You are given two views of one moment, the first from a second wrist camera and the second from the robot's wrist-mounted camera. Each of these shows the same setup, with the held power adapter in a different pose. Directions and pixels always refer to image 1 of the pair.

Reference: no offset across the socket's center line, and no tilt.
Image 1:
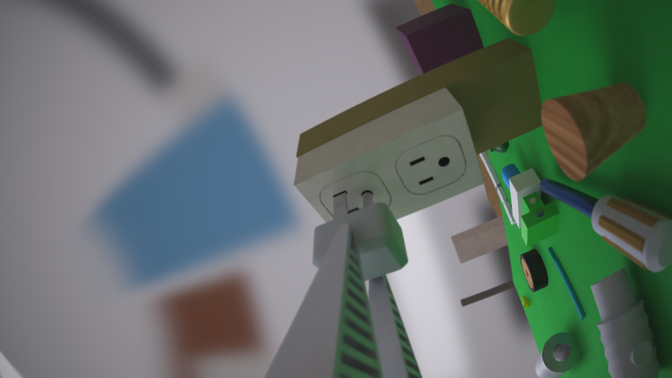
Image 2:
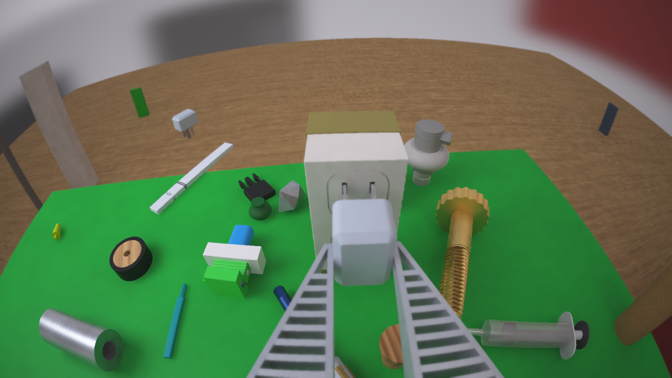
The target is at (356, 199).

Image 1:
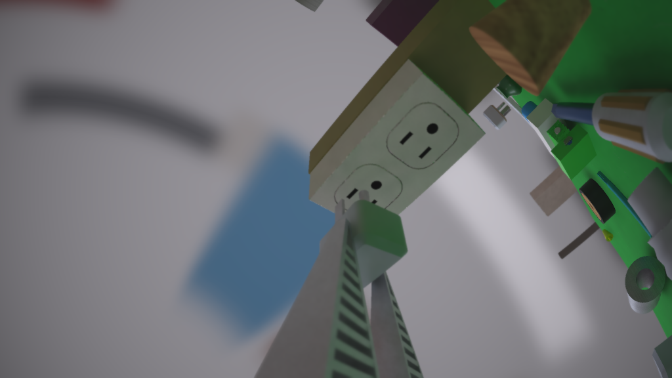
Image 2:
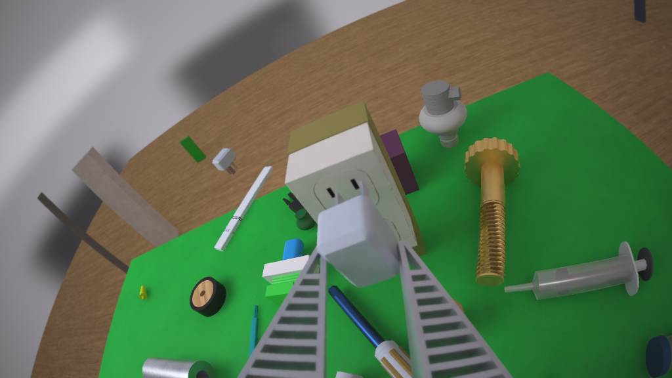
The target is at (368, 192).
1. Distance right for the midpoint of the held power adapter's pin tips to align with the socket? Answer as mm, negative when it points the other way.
6
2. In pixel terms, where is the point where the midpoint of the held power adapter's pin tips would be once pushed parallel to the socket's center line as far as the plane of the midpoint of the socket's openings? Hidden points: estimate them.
(355, 191)

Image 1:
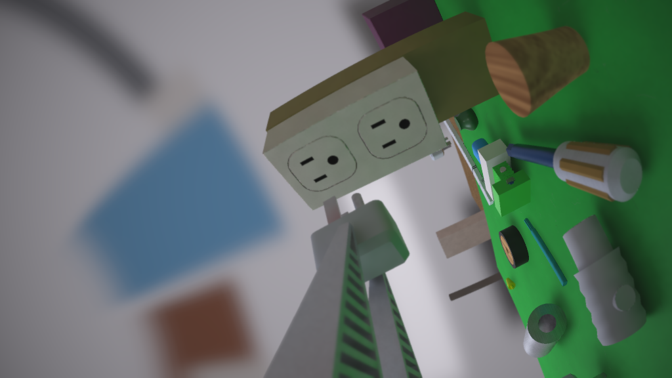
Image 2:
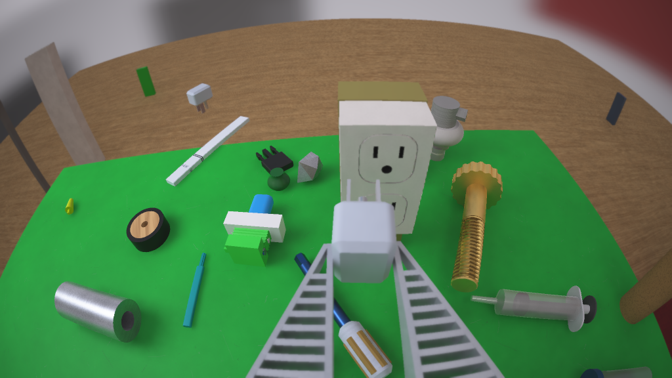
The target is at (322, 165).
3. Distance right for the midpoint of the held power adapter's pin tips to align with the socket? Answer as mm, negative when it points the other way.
-9
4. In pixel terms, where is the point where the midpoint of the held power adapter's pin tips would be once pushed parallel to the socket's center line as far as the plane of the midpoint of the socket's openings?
(342, 179)

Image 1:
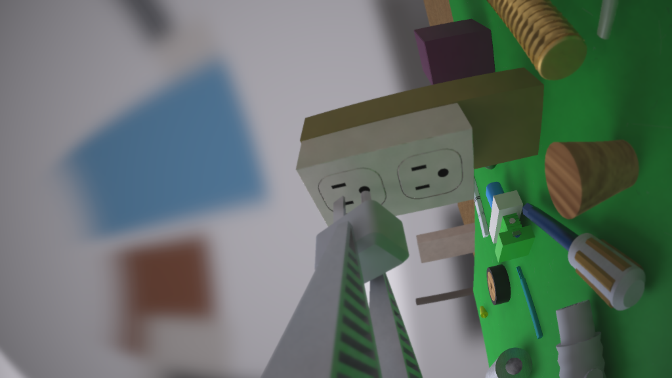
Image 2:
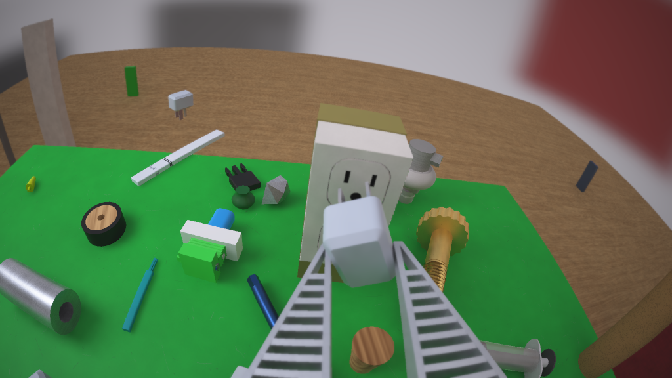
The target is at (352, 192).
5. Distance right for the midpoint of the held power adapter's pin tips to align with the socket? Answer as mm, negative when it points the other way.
-2
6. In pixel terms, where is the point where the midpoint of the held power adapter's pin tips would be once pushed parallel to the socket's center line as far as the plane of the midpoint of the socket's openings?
(356, 192)

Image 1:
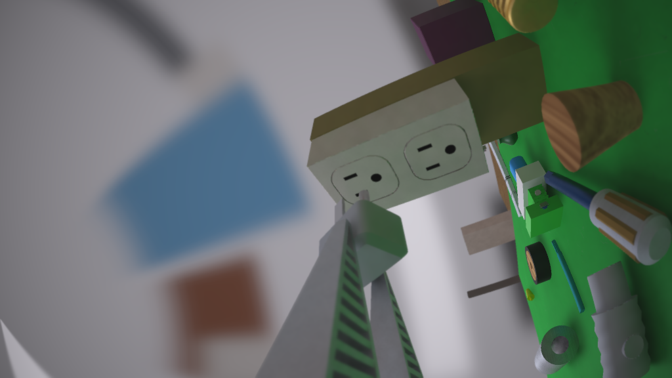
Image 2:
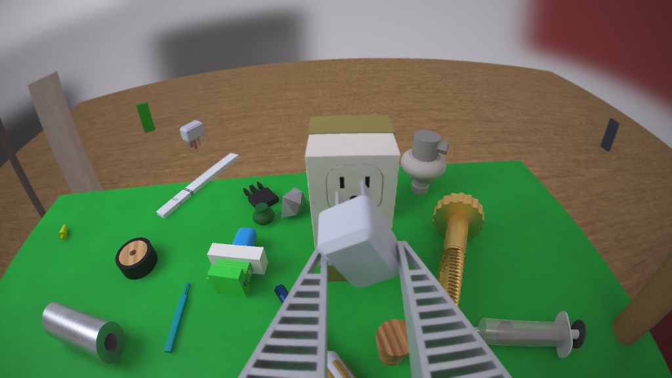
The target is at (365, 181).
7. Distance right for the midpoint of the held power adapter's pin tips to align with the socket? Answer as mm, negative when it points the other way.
5
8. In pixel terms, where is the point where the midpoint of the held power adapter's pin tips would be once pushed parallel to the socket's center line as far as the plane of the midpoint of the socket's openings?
(356, 184)

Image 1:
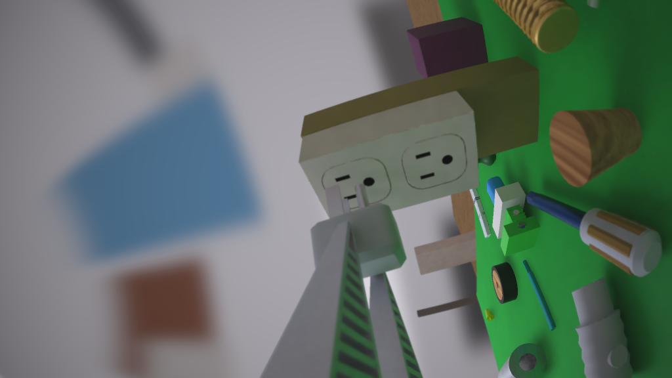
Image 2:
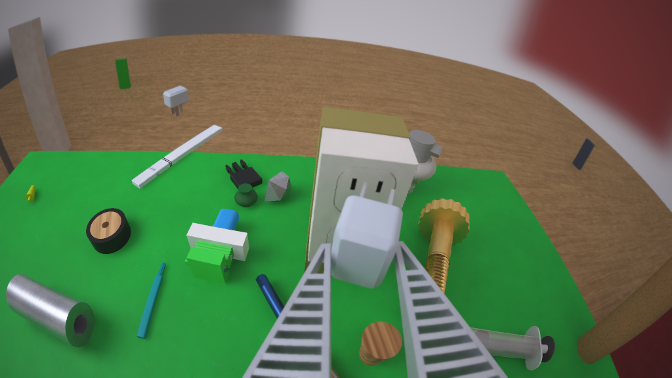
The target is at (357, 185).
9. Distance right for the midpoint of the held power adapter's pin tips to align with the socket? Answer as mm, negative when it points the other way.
5
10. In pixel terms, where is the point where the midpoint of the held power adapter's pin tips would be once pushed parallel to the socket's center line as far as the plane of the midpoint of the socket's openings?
(346, 180)
